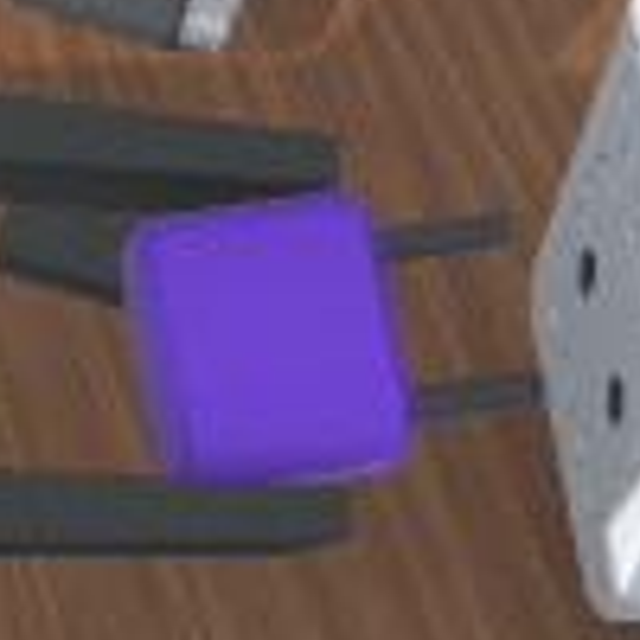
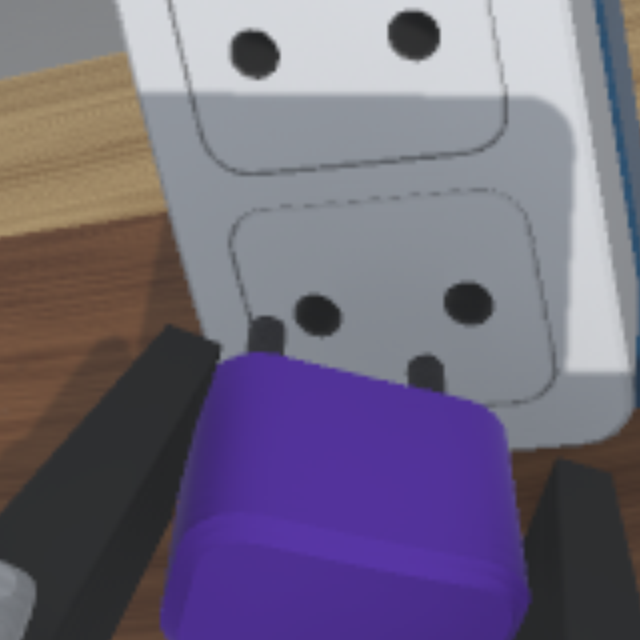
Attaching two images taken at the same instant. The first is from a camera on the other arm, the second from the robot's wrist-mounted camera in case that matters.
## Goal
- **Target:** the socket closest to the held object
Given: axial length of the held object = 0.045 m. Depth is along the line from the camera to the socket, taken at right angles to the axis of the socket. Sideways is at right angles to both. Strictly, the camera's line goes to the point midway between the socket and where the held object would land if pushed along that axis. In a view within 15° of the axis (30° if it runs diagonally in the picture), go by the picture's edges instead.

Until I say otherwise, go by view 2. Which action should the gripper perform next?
Tilt the held object's back end 12 degrees left, pivoting on its tip. Roll it 29 degrees counterclockwise, as seen from its back end. Shift the held object 3.3 mm right and 2.0 mm toward the camera. Then push it straight in.
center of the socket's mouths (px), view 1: (600, 335)
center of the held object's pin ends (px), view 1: (523, 305)
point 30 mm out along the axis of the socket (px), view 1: (345, 320)
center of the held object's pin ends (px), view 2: (347, 348)
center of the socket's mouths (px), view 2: (392, 310)
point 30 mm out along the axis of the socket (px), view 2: (338, 452)
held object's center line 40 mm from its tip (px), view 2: (343, 593)
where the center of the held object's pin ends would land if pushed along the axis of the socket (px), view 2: (361, 312)
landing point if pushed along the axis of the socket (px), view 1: (595, 309)
